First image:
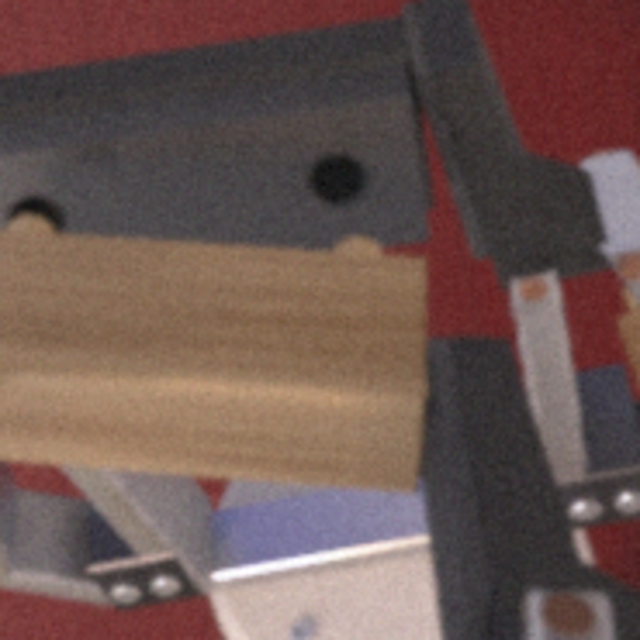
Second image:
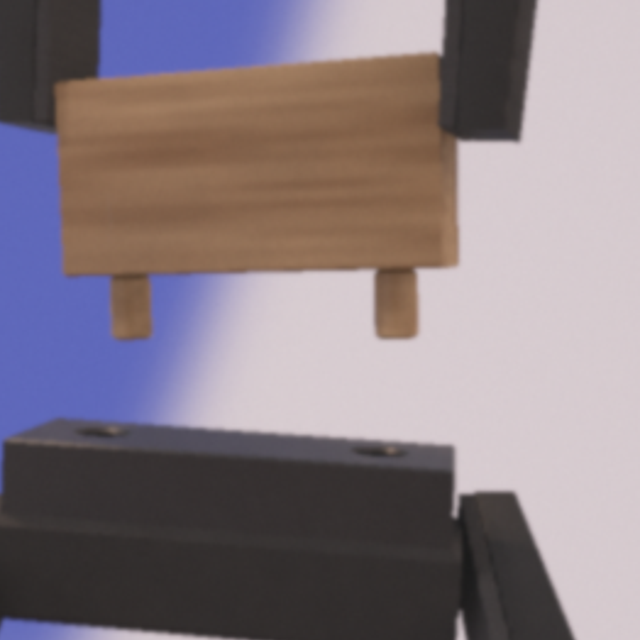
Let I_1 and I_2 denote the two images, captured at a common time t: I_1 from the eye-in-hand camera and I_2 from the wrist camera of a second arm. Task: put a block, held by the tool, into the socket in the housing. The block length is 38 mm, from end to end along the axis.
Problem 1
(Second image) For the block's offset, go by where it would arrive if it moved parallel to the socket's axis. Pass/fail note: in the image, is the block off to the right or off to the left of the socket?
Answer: Off to the right

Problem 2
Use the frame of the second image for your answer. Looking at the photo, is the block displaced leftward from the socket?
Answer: No

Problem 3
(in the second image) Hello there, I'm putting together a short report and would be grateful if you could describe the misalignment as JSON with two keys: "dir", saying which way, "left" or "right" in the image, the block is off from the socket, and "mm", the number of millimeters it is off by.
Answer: {"dir": "right", "mm": 2.4}

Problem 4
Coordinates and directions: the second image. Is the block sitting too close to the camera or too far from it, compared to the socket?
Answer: Too far

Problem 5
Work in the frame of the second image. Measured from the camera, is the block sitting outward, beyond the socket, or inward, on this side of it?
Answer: Outward

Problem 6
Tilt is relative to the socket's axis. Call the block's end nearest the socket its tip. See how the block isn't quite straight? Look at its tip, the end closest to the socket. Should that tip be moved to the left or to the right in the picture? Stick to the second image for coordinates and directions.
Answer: Left
